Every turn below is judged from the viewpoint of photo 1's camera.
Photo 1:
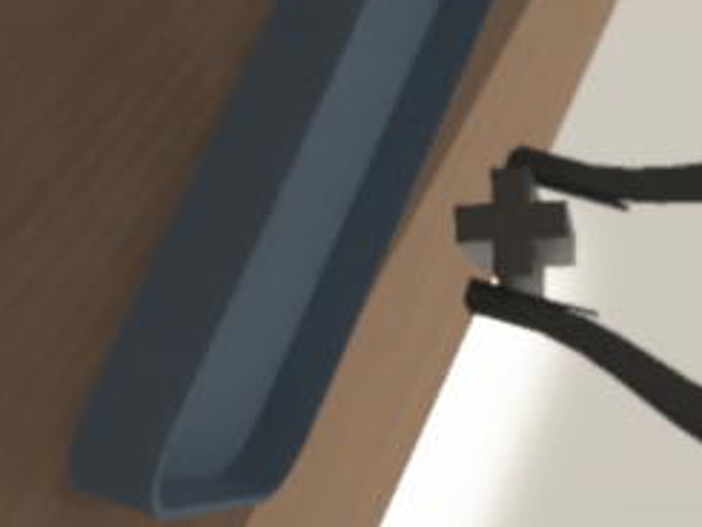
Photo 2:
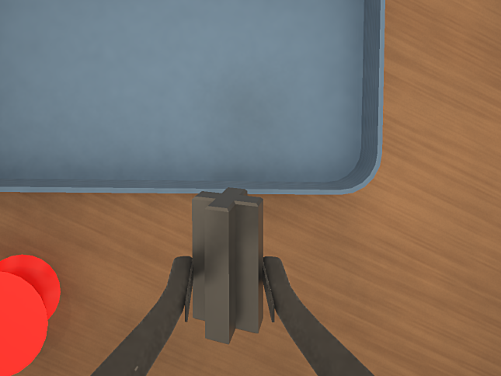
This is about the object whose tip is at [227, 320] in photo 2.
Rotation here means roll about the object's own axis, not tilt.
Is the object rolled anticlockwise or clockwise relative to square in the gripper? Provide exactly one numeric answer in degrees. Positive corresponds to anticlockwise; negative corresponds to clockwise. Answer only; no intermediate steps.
19
